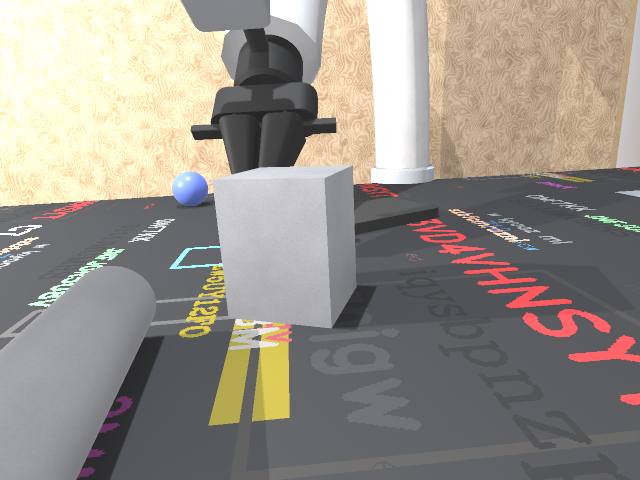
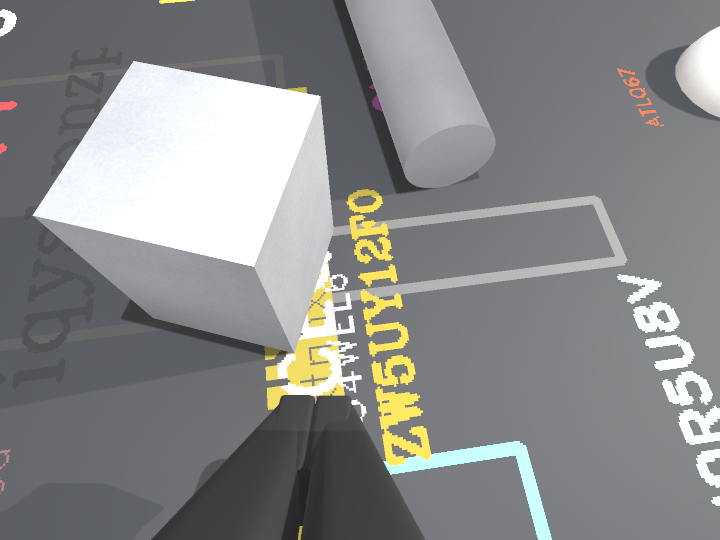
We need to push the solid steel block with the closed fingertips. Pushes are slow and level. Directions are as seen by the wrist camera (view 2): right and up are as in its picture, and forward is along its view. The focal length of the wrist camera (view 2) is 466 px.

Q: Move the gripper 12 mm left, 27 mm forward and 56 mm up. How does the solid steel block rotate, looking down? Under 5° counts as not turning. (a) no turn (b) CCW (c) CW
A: b

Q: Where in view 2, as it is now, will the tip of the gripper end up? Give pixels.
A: (282, 192)

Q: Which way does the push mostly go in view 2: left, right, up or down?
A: up

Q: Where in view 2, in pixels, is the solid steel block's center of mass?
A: (223, 224)
